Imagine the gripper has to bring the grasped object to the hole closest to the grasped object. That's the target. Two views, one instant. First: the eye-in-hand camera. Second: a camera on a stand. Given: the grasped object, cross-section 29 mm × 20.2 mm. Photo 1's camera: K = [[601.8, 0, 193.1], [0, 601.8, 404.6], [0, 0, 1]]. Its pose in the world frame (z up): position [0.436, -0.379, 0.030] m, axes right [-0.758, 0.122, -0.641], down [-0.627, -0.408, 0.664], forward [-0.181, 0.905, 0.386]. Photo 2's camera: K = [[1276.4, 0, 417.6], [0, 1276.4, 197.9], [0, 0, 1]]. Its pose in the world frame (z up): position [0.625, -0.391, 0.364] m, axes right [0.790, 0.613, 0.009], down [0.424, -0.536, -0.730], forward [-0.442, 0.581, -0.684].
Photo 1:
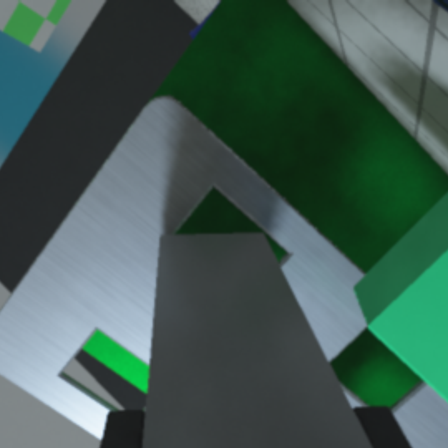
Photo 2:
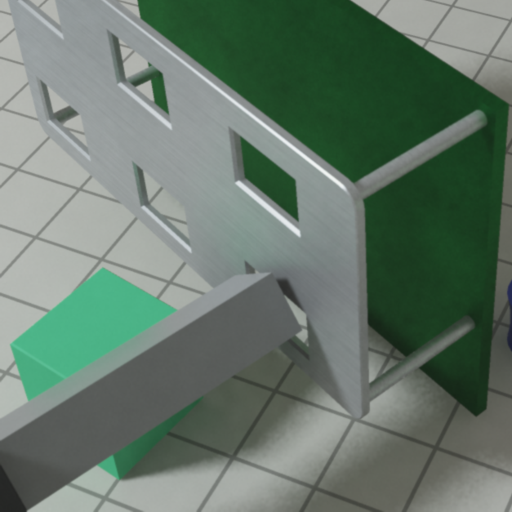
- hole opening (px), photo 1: [228, 248]
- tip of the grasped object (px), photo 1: [211, 269]
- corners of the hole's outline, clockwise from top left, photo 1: [213, 186], [290, 253], [242, 305], [167, 243]
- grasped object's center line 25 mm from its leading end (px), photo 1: [216, 299]
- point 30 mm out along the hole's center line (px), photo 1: [235, 283]
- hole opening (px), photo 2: [276, 310]
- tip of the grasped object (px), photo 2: [268, 302]
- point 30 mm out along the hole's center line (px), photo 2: [199, 359]
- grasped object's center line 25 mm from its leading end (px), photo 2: [202, 343]
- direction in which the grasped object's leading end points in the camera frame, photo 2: [0.74, -0.47, 0.48]
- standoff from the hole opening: 3.4 mm
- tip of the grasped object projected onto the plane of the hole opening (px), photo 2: [276, 296]
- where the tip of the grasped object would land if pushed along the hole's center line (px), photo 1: [211, 265]
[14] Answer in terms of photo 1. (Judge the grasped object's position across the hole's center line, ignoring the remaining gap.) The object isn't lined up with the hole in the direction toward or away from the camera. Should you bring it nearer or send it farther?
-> Nearer
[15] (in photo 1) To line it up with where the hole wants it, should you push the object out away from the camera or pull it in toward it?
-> Pull in
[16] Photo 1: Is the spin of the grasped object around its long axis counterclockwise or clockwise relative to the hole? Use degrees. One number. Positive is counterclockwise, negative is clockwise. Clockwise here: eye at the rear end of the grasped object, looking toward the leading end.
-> 41
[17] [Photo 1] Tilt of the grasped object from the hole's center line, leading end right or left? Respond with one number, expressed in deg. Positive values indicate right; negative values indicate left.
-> -1
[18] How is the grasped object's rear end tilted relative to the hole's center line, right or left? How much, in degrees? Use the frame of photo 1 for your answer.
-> 1° right
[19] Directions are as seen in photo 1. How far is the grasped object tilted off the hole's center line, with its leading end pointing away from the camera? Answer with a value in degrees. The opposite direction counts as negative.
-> 0
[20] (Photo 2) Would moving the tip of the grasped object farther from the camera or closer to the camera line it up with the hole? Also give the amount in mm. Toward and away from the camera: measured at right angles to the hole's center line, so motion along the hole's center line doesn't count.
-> 6.0 mm farther
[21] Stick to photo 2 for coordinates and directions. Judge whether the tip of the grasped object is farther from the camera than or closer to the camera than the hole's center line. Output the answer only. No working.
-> closer
